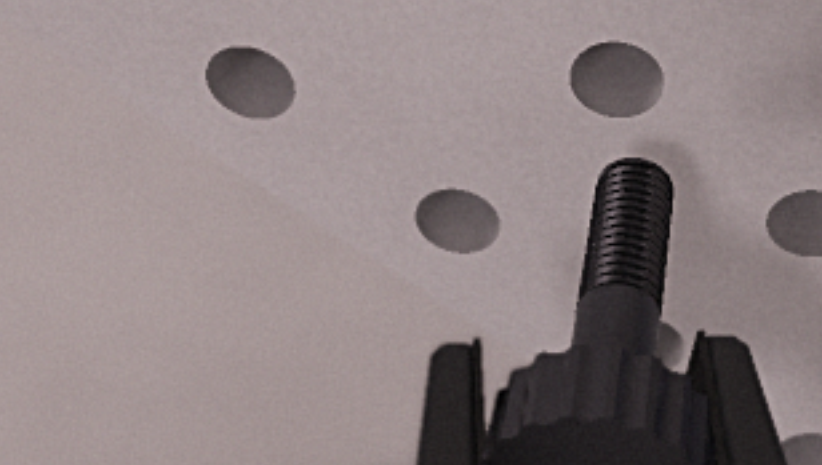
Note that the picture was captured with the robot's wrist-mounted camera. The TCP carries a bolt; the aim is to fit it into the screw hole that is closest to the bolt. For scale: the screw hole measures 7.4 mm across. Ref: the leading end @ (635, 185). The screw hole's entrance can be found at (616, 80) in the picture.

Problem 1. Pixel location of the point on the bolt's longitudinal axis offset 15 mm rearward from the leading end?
(616, 330)
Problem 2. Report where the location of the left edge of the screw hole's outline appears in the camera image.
(569, 73)
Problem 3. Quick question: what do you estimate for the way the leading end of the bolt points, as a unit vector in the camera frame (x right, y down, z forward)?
[0.12, -0.62, 0.78]
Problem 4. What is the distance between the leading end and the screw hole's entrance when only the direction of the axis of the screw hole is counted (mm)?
7.4
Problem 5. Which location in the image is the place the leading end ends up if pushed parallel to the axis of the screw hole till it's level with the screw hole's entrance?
(643, 124)
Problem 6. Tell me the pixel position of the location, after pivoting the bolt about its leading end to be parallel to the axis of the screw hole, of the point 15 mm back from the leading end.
(616, 330)
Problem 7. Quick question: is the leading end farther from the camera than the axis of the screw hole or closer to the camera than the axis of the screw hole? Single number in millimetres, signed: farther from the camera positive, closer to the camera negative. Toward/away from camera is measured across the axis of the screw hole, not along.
3.9
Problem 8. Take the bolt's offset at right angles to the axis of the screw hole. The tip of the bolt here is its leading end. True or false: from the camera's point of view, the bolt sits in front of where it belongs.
False
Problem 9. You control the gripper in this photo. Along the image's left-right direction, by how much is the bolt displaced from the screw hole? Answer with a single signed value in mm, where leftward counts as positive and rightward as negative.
-2.6 mm
